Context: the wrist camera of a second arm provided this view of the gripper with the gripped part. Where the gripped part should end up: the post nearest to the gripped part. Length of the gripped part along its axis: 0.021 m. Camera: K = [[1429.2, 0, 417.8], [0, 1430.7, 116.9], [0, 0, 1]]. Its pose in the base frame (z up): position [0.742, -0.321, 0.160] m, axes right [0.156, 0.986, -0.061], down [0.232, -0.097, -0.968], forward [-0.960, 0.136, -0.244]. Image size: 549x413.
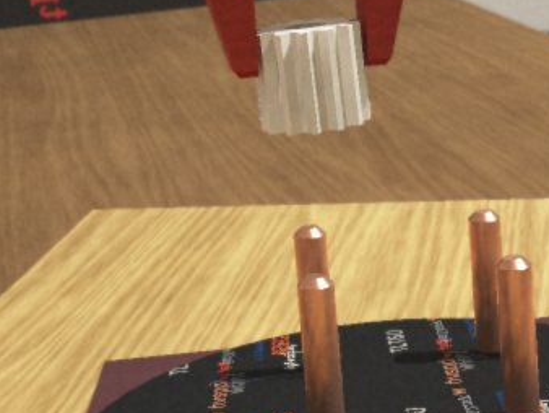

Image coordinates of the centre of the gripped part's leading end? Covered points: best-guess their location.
(316, 123)

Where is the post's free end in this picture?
(314, 276)

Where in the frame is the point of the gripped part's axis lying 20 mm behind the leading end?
(305, 29)

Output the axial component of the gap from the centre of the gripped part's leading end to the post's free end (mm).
37.4 mm

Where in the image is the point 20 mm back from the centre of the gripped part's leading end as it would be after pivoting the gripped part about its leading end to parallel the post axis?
(308, 29)

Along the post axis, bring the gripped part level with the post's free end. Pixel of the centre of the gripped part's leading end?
(330, 293)

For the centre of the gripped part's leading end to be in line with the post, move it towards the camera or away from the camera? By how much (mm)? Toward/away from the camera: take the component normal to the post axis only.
away, 14.4 mm

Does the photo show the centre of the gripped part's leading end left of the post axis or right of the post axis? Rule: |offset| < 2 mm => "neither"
right

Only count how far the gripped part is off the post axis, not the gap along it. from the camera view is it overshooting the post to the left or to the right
to the right

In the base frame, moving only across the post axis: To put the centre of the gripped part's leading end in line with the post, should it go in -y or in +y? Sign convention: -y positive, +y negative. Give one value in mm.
2.3

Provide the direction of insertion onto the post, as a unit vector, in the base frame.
[0.07, 0.00, -1.00]

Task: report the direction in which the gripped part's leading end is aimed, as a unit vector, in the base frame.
[0.06, 0.03, -1.00]

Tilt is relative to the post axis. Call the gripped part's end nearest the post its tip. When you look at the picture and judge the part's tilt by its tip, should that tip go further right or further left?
The tip should go further left.

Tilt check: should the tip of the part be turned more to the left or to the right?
left

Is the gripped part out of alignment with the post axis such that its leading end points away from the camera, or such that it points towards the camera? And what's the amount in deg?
away, 1 deg

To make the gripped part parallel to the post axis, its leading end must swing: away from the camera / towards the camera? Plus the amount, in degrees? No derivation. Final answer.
towards, 1 deg

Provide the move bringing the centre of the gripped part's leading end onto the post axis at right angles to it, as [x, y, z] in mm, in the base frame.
[-14.5, -2.3, -1.0]
